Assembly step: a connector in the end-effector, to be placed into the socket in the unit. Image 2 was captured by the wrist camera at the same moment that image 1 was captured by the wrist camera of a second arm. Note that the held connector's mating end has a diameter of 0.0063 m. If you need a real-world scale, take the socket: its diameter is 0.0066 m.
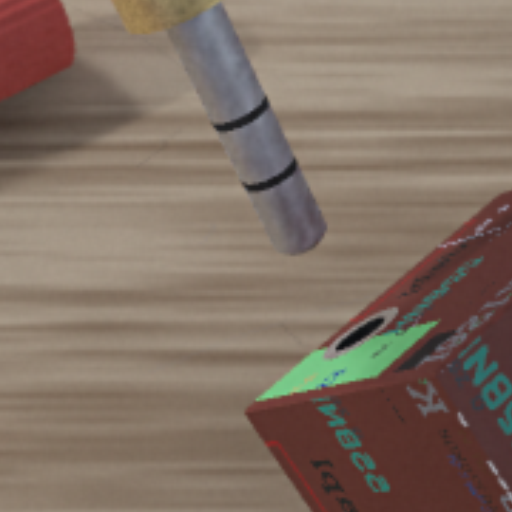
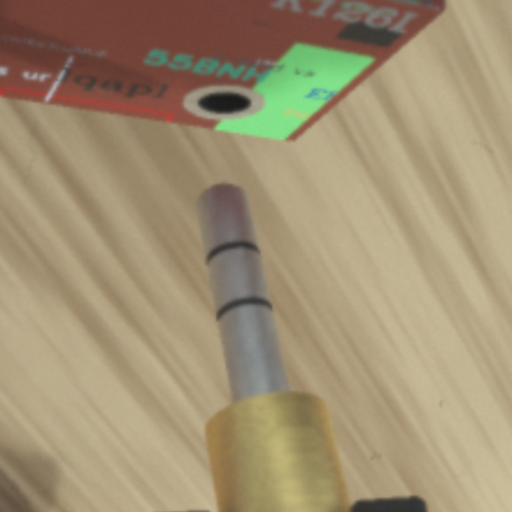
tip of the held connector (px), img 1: (304, 243)
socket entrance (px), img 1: (360, 333)
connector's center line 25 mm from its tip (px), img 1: (206, 43)
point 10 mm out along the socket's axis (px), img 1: (311, 259)
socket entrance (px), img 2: (224, 102)
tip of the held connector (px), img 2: (220, 194)
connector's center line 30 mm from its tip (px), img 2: (266, 420)
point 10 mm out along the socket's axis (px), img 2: (225, 179)
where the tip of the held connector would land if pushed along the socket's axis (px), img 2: (219, 103)
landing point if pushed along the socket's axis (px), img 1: (362, 331)

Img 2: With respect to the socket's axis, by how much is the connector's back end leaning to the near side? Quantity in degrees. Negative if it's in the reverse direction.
16

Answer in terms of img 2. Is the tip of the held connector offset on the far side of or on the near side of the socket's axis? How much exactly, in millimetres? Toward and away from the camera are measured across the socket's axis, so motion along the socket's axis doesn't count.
0 mm
